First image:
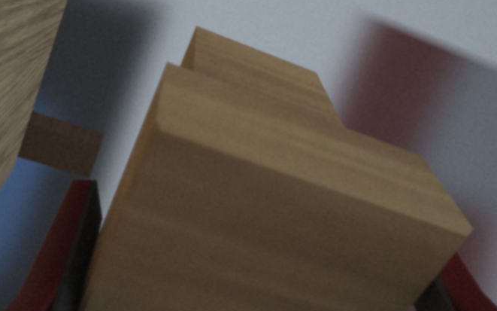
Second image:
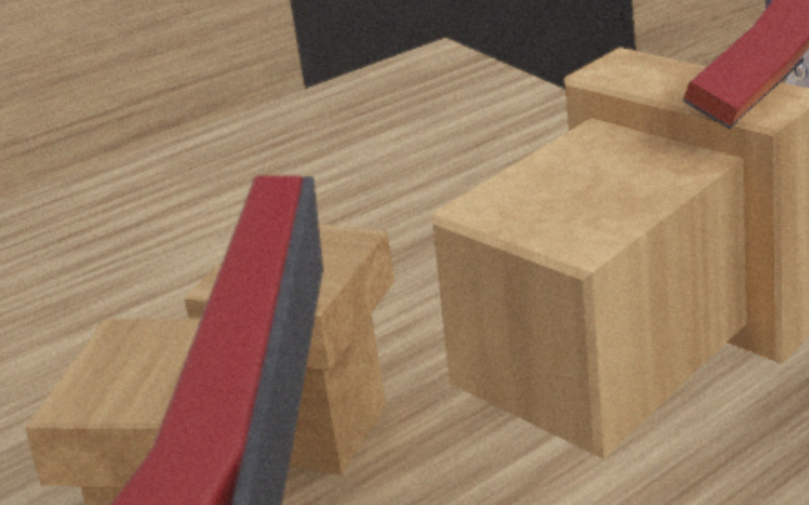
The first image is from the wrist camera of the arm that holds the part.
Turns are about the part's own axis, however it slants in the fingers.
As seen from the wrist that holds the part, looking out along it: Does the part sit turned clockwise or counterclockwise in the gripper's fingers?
Clockwise
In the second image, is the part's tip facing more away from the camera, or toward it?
Toward
